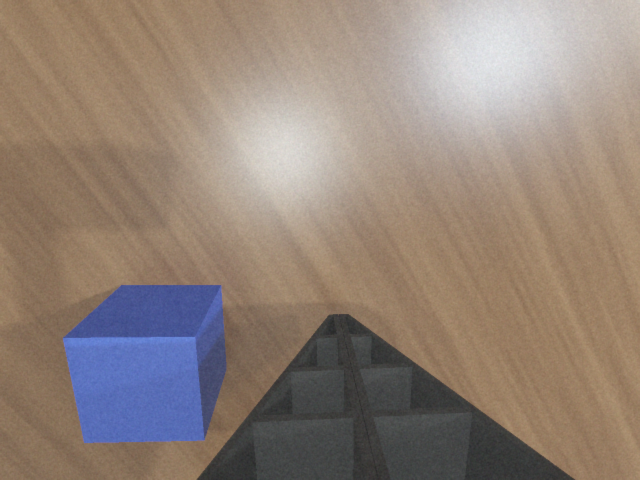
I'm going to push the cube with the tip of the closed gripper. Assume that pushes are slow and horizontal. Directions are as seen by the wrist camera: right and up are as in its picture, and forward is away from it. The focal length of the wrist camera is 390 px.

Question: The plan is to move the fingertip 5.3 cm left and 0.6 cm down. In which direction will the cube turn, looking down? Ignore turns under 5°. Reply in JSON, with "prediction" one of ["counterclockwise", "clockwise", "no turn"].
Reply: {"prediction": "no turn"}
